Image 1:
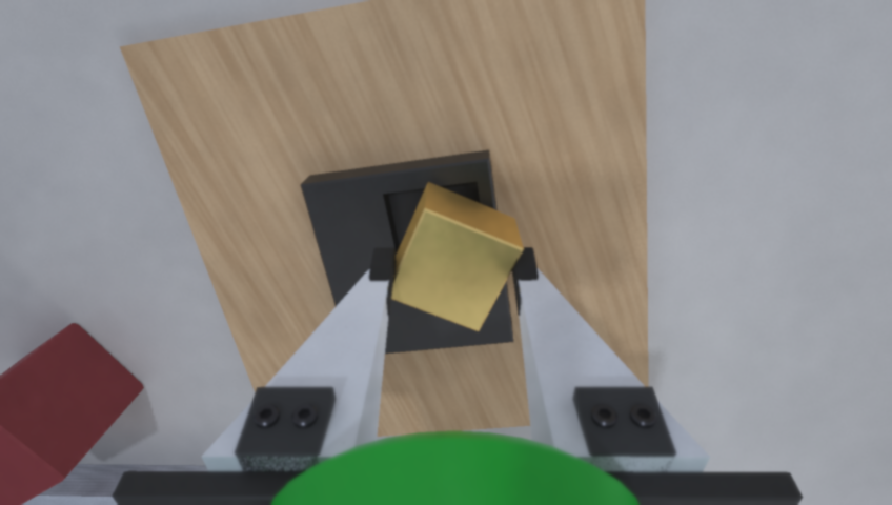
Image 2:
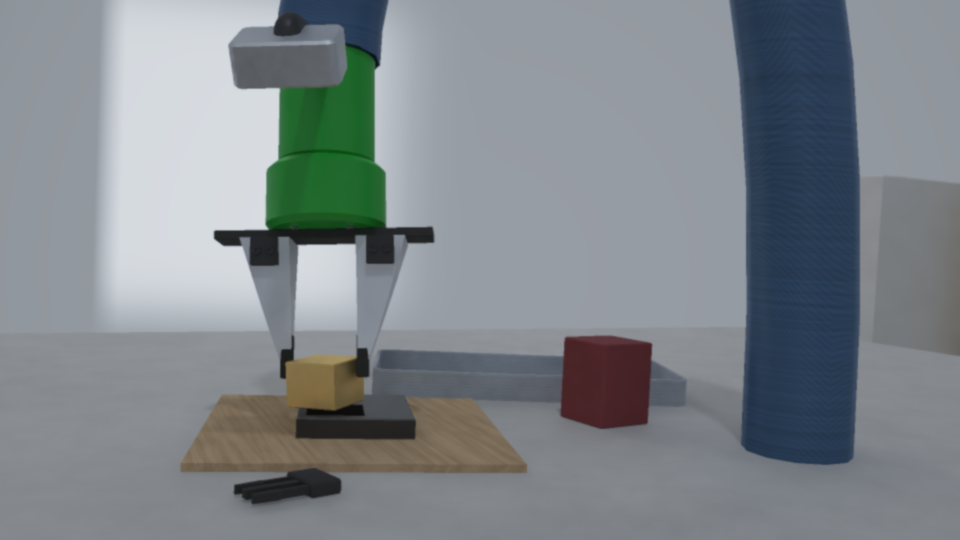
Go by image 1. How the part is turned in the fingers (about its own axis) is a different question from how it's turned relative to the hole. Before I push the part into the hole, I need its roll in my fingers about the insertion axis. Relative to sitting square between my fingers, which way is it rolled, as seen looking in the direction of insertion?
Clockwise
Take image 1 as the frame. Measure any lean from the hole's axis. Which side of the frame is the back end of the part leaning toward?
Right
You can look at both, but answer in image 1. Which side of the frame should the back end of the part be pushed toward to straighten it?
Left
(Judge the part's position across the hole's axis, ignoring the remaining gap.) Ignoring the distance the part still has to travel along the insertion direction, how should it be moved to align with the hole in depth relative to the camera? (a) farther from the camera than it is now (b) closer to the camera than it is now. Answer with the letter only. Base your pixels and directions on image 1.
b
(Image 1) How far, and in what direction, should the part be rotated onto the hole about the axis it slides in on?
33 degrees counterclockwise
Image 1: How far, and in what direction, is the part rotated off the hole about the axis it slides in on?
33 degrees clockwise
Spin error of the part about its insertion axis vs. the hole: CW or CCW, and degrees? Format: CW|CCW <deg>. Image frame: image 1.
CW 33
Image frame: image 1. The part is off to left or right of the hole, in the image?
Right
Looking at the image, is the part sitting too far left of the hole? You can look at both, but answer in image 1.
No
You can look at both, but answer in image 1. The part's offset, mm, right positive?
6 mm
